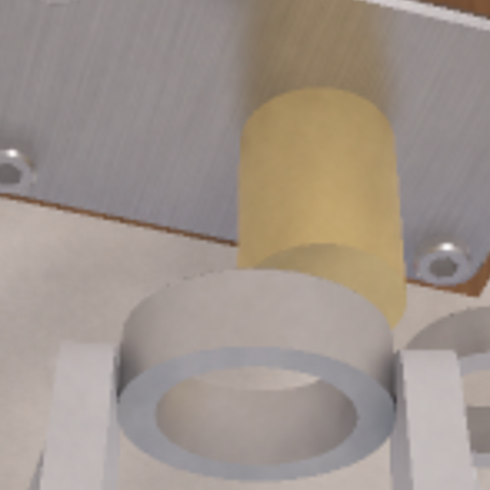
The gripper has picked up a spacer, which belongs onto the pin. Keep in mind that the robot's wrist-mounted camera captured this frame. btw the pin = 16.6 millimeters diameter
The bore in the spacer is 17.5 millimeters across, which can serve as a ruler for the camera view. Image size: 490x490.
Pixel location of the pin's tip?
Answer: (321, 302)
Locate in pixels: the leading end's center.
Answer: (257, 341)
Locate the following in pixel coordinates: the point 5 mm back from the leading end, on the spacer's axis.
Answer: (256, 391)
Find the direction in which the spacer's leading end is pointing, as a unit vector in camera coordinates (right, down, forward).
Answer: [0.03, -0.82, 0.57]
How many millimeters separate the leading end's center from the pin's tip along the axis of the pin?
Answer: 11.6 mm
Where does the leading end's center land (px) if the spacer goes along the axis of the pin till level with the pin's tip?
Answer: (257, 247)
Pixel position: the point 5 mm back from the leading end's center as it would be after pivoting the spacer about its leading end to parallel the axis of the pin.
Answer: (256, 386)
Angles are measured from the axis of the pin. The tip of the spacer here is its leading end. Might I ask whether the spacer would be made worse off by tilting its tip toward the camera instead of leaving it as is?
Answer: Yes
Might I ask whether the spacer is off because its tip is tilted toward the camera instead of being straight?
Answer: Yes
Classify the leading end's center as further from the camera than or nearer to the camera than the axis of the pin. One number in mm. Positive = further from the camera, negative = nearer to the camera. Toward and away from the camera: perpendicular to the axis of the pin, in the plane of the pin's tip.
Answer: -7.9
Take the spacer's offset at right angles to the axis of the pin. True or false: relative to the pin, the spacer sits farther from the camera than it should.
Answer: False
